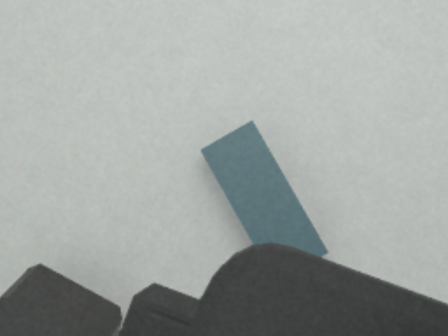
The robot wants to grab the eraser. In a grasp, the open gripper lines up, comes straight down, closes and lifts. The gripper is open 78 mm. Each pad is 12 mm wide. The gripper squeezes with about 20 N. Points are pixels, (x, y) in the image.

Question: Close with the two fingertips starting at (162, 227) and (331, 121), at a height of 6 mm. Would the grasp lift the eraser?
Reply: Yes
